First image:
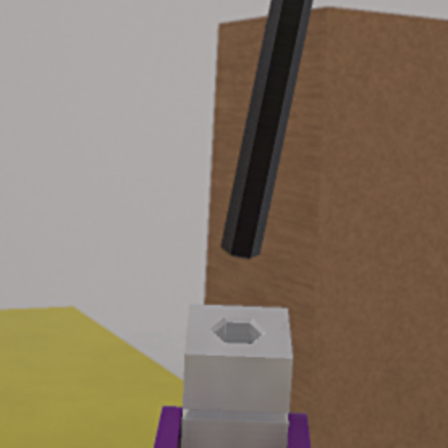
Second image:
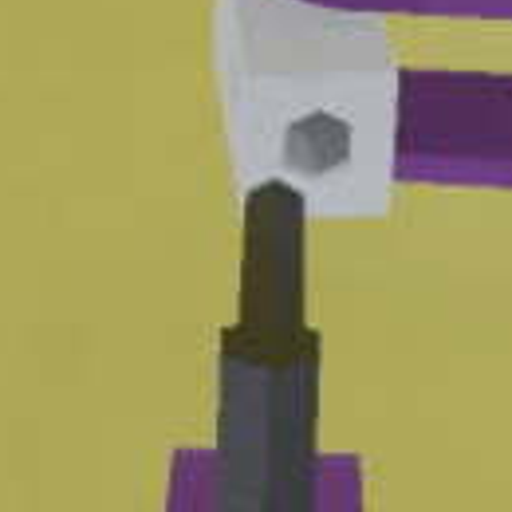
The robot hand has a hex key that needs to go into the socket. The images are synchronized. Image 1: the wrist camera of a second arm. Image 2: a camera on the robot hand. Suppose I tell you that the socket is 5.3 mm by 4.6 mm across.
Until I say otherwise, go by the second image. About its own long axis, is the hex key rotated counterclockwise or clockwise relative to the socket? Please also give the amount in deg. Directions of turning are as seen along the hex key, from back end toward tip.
0°
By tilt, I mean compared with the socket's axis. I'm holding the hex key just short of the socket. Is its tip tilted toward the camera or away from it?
Away from the camera.
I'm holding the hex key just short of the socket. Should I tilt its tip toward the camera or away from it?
Toward the camera.
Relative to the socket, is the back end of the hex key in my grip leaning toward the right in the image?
No
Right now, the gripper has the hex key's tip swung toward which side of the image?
Right
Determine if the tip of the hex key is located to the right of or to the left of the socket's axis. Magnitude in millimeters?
Left, 4 mm
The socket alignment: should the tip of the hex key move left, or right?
Right
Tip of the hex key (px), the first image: (239,253)
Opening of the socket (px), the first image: (238,330)
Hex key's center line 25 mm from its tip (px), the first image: (285,33)
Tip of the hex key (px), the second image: (275,208)
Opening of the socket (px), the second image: (319,145)
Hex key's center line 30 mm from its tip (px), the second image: (266,443)
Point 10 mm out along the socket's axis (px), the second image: (338,227)
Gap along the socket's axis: 7 mm
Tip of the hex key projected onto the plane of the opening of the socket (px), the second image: (263,149)
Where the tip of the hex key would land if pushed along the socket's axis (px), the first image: (236,312)
